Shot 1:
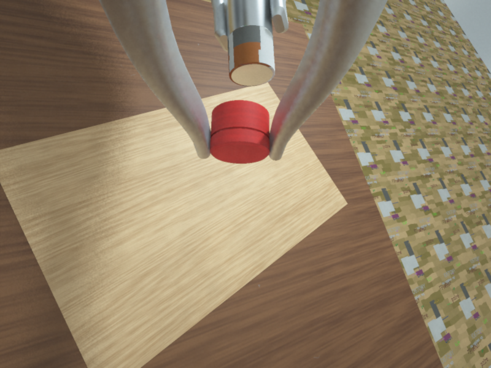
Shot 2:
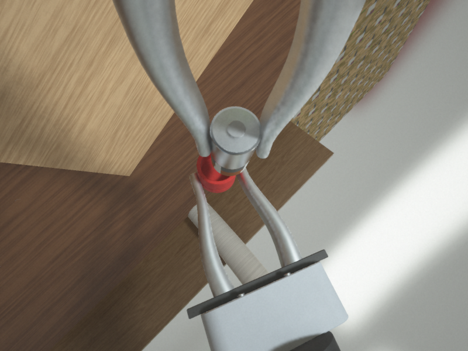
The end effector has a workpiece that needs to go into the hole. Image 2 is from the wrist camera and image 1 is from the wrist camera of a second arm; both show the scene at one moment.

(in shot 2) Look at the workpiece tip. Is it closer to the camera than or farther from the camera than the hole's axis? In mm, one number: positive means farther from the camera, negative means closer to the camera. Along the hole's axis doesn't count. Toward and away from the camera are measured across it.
-3.4
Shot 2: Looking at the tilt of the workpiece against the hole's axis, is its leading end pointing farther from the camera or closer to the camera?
farther
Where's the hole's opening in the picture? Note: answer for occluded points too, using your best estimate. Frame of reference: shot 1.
(240, 115)
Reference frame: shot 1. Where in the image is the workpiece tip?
(252, 75)
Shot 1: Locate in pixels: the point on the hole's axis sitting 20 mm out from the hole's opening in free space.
(241, 84)
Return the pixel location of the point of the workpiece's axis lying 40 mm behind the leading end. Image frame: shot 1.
(248, 9)
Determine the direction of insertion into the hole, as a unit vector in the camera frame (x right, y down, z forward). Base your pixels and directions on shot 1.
[-0.01, 0.97, -0.23]
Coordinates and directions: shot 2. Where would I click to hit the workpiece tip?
(229, 158)
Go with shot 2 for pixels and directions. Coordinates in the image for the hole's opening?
(217, 164)
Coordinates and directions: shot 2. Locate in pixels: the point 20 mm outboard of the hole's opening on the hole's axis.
(218, 153)
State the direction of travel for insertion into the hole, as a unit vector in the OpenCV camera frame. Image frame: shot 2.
[-0.09, 0.36, 0.93]
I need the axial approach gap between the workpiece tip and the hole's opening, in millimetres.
21.2 mm
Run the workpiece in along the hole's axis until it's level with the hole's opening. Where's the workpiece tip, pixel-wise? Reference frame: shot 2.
(227, 169)
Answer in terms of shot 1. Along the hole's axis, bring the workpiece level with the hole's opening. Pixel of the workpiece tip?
(251, 109)
